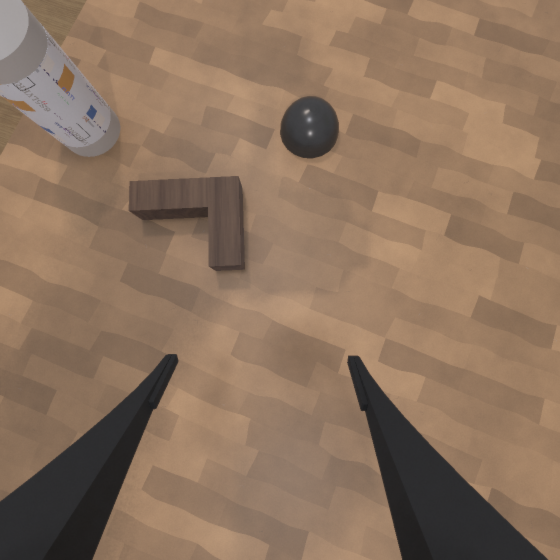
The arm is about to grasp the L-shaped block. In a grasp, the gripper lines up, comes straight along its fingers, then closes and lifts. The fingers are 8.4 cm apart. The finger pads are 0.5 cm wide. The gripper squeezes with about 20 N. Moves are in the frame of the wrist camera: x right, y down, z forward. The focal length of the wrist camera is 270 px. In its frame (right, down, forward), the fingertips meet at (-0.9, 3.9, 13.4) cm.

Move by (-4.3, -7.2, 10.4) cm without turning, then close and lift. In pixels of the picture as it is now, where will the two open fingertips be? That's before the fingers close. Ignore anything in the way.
(173, 242) and (268, 242)

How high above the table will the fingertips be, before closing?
0.9 cm

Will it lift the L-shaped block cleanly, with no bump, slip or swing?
Yes.
